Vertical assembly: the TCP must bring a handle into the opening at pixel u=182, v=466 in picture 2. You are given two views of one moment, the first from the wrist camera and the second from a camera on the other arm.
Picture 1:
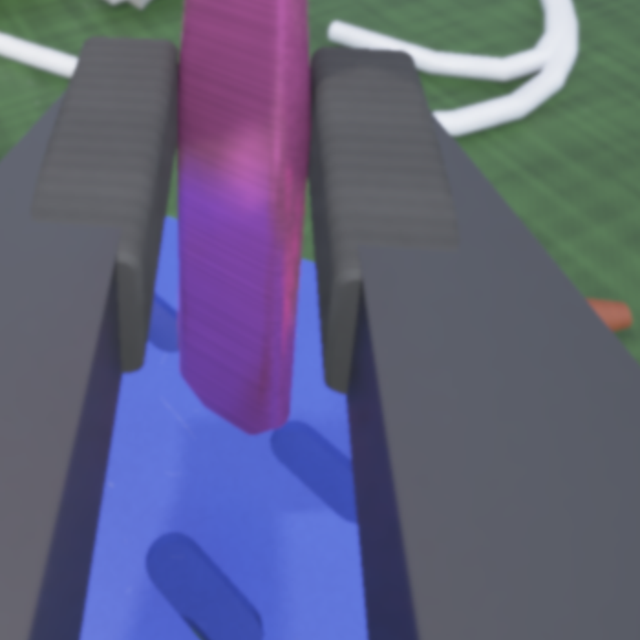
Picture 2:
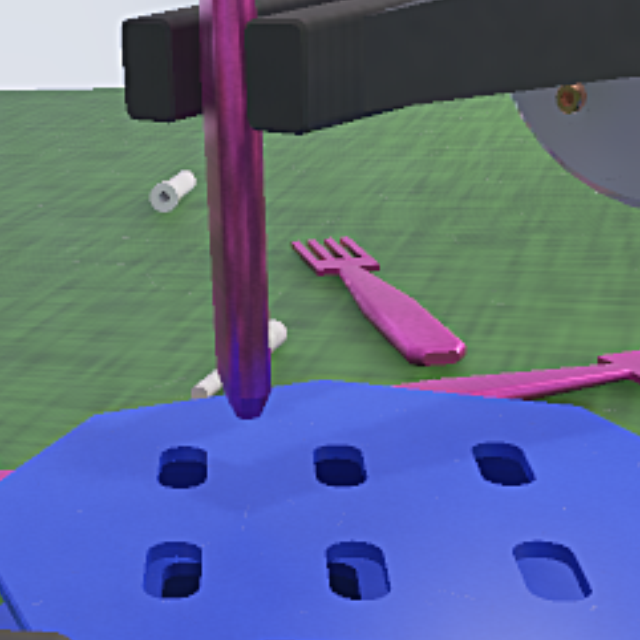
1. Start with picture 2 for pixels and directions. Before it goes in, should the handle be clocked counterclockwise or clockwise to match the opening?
clockwise

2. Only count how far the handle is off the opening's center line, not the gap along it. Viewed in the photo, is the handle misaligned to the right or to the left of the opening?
Right

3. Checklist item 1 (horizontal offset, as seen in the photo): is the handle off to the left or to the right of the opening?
Right

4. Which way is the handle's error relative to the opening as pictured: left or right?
Right

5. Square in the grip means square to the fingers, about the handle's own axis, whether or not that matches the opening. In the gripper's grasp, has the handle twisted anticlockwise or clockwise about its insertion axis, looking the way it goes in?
Clockwise

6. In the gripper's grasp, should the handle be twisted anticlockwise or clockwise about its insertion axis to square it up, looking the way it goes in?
Anticlockwise

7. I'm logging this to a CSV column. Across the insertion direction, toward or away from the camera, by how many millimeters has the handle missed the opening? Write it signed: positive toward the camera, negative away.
8.2

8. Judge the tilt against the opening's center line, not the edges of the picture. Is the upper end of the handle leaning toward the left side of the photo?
Yes
